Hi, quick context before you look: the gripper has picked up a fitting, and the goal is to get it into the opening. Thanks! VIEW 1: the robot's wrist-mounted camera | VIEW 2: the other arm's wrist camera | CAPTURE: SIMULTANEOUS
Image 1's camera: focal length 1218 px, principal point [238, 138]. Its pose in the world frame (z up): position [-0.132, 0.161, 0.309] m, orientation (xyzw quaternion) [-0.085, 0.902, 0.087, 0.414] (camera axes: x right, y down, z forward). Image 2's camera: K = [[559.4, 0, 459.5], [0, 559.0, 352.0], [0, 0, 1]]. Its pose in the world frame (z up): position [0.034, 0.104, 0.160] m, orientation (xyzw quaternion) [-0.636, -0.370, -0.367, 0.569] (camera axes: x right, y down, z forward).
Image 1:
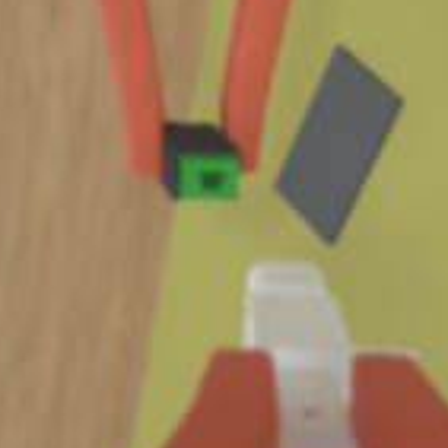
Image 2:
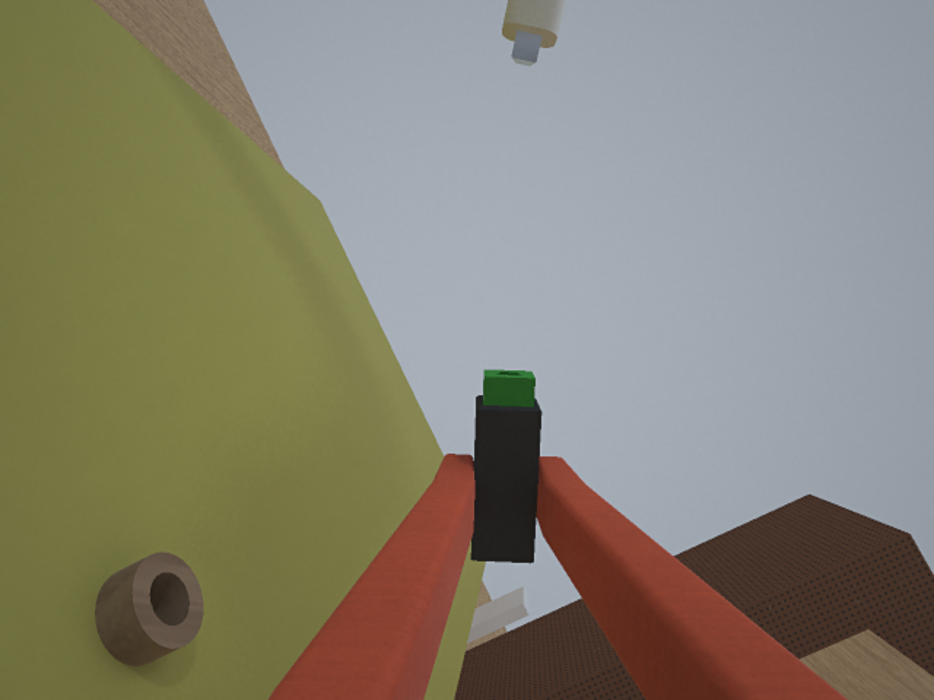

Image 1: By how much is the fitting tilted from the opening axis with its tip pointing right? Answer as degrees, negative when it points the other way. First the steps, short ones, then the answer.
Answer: Tip at [283, 283]
50 mm back along its center line: [306, 406]
If it were straight, that would be at [389, 411]
The difference has a component of 81.1 px left
At about 8.84 px/mm, that's 81.1 / 8.84 = 9.2 mm
Its back end leans asin(9.2 / 50) = 11° that way, so its tip points right
Final answer: 11

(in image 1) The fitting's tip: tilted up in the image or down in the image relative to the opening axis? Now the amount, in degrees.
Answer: 1° down

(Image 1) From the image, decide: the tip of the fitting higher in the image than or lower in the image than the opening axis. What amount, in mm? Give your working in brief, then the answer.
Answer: Tip at [283, 283], opening at [211, 180]
Gap along the axis ≈ 64.1 mm
Pushed straight in, it lands at [209, 193]
Its miss has a component of 13.1 px down in the image
Scale that way ≈ 4.89 px/mm
Offset = 13.1 / 4.89 = 2.7 mm
Final answer: 2.7 mm lower

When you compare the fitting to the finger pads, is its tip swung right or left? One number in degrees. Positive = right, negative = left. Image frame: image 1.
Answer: 0

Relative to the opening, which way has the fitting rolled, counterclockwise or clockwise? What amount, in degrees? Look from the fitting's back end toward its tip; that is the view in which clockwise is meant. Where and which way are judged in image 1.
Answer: Can't tell exactly from this view: probably between 21° clockwise and 8° counterclockwise. I'd look again from closer, or from another side.
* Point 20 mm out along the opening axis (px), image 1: [230, 202]
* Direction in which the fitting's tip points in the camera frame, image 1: [-0.01, -0.15, 0.99]
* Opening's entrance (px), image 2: [508, 373]
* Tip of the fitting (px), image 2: [523, 62]
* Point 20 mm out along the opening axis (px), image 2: [512, 280]
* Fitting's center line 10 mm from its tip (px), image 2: [534, 10]
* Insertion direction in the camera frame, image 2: [-0.03, 0.99, 0.15]
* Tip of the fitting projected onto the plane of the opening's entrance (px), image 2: [509, 371]
